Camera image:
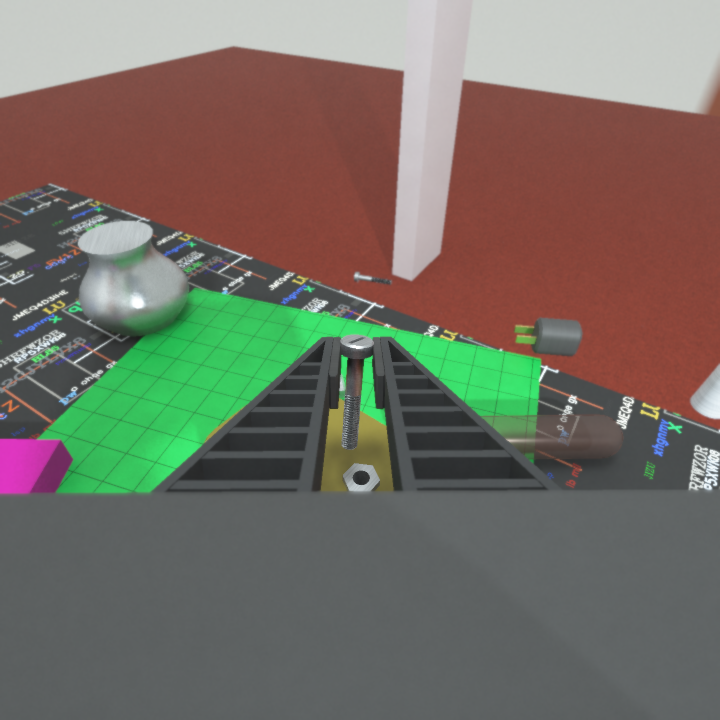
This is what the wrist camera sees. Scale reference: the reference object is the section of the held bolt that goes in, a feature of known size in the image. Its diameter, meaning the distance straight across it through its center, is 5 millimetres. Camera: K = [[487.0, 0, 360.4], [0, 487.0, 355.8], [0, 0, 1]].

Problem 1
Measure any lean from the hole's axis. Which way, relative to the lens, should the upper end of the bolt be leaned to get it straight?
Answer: Toward the lens

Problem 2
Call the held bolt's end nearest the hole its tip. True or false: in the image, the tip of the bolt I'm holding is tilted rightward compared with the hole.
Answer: False

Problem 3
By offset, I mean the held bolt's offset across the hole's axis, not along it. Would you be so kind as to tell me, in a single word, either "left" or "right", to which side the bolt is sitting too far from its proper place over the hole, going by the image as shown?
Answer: left

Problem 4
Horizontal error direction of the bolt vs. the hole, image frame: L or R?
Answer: L
